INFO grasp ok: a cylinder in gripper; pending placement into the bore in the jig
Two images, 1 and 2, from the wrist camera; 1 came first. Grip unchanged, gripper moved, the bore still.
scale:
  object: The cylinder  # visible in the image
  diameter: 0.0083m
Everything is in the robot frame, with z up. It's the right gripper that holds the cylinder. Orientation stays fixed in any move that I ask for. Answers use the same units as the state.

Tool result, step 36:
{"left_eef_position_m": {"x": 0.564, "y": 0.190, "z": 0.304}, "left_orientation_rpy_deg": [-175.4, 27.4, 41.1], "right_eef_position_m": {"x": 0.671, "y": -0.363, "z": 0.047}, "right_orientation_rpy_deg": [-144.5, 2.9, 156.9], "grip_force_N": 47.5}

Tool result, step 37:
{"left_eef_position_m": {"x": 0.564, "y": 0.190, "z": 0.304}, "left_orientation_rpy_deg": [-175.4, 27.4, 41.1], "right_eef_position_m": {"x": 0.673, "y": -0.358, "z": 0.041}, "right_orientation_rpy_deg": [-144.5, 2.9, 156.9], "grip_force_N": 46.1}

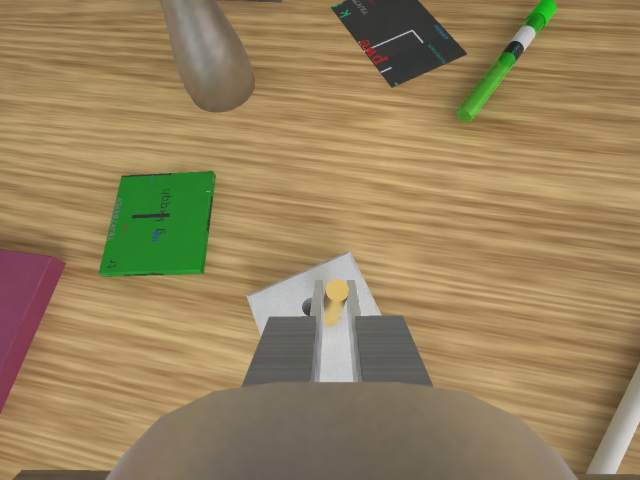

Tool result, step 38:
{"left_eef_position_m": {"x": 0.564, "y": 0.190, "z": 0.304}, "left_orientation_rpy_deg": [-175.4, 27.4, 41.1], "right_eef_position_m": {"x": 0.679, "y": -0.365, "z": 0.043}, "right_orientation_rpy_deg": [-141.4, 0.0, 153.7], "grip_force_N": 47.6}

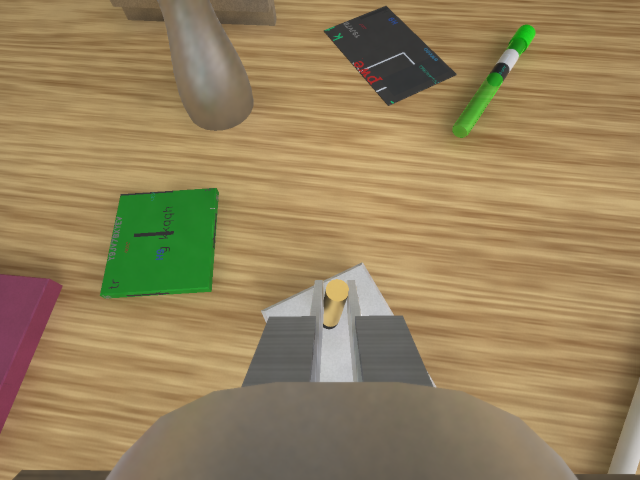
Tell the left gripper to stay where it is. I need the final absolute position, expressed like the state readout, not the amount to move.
{"x": 0.564, "y": 0.190, "z": 0.304}
